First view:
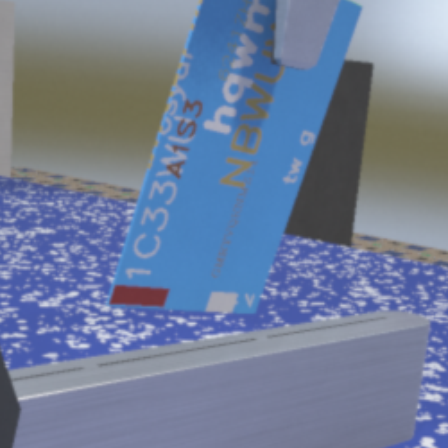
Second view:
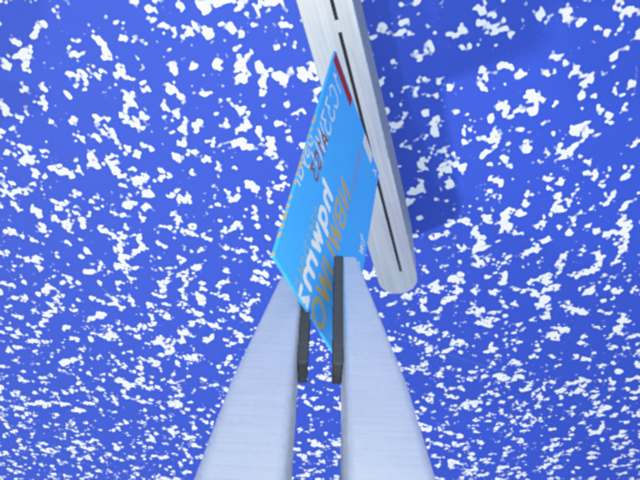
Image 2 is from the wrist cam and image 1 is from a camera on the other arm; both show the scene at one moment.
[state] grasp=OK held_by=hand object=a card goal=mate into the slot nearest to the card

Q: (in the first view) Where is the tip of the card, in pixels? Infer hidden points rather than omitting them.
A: [185, 310]

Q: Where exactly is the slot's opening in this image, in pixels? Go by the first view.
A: [182, 351]

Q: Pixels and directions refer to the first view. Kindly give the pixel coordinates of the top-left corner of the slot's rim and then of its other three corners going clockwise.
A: [99, 364], [252, 338], [255, 340], [102, 365]

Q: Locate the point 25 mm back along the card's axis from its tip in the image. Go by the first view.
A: [216, 219]

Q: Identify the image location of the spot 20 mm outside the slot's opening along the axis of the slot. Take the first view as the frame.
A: [188, 276]

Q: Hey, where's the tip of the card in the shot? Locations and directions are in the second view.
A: [358, 117]

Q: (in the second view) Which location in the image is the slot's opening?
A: [358, 104]

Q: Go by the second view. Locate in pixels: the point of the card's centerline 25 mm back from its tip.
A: [348, 164]

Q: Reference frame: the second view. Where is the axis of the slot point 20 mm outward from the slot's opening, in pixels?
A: [357, 128]

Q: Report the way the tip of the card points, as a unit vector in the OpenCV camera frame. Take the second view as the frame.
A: [0.18, -0.76, 0.63]

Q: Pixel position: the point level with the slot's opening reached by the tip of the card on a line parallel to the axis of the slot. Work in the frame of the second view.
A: [358, 104]

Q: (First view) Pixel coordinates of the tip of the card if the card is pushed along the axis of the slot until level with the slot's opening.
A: [182, 351]

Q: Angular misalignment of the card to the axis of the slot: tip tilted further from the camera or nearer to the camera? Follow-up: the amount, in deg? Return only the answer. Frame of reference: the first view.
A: further, 1 degree

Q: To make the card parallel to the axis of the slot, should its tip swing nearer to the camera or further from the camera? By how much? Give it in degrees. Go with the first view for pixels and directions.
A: nearer, 1 degree

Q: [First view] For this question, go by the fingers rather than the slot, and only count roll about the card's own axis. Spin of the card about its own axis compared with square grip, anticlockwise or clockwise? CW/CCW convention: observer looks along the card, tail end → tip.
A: anticlockwise

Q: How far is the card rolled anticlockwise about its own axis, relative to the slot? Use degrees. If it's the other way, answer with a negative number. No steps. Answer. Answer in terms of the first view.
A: 2

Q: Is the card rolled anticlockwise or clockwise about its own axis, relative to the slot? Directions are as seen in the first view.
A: anticlockwise
